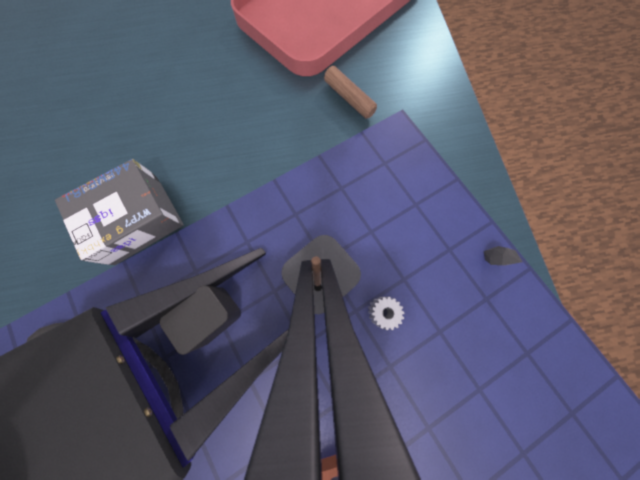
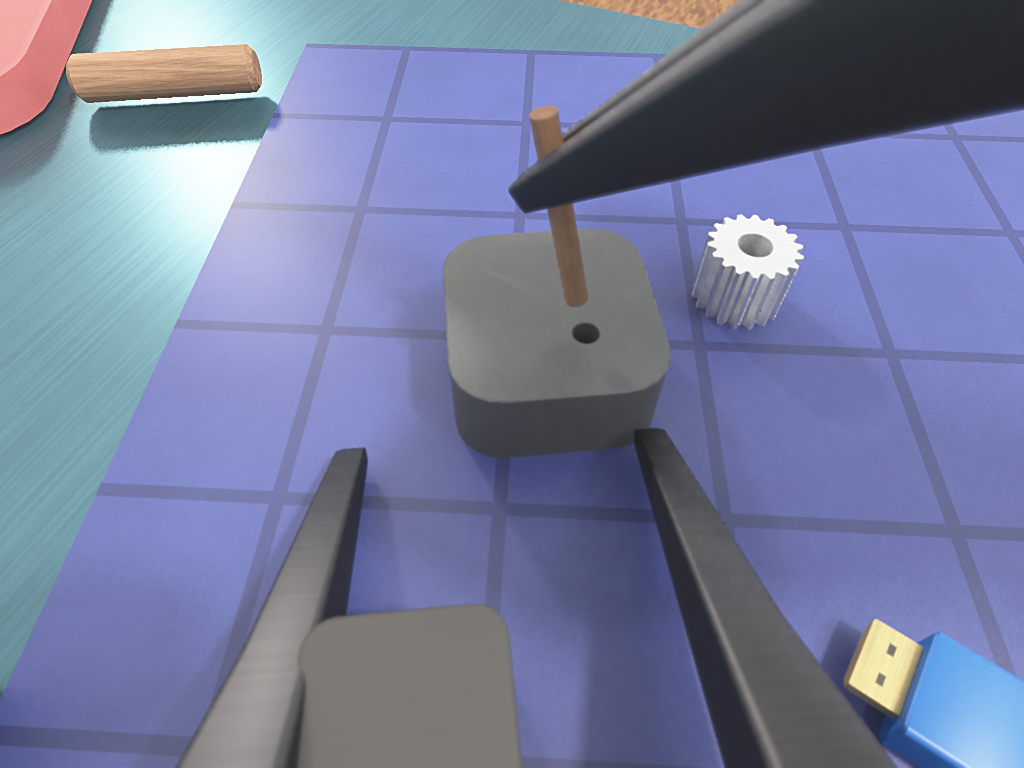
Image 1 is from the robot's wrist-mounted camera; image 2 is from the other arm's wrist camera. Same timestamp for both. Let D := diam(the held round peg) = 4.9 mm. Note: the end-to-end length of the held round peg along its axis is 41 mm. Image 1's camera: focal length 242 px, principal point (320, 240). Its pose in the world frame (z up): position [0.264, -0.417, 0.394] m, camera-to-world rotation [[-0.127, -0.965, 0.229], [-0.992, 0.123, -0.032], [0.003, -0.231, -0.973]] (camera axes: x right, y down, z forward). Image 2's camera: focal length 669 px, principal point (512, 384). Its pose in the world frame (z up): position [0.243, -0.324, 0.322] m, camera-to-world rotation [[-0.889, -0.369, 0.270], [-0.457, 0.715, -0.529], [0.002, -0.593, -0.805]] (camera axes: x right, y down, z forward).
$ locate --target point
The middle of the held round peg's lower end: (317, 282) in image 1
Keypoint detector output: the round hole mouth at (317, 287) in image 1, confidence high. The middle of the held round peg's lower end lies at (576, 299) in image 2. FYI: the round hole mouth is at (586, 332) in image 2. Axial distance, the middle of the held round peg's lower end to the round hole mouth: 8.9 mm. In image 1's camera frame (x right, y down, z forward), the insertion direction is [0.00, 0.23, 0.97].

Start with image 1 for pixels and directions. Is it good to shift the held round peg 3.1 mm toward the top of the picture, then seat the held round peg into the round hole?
No. That move goes the wrong way. Swing the held round peg's top 14° toward the bottom of the picture, pivoting on its bottom. Shift the held round peg 3.1 mm toward the bottom of the picture. Then slide it straight in.
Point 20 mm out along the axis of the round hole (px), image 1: (317, 286)
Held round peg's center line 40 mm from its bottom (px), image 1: (316, 260)
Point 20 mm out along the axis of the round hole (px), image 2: (595, 265)
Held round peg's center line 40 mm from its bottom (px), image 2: (544, 115)
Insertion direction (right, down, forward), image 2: [0.00, 0.59, 0.80]
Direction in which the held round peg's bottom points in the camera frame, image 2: [0.20, 0.68, 0.71]
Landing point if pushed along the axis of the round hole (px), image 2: (573, 327)
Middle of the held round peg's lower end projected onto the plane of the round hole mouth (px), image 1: (317, 283)

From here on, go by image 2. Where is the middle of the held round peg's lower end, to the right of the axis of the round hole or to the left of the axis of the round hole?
Left

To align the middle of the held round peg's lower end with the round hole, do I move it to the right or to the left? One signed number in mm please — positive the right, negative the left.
2.9
